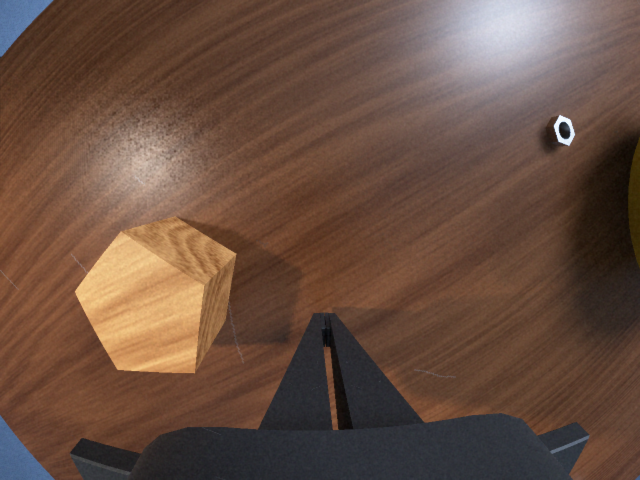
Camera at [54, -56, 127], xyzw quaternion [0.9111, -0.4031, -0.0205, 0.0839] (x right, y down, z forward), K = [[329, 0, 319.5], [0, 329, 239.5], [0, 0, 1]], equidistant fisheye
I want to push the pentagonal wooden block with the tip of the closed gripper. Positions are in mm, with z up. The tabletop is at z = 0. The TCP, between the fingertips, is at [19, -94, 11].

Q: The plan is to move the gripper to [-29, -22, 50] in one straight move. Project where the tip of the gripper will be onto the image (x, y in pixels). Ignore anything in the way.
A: [61, 318]

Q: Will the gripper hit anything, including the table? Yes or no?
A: Yes

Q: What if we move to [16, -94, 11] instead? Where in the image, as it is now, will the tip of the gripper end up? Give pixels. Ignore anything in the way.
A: [318, 326]

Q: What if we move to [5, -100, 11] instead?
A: [311, 352]
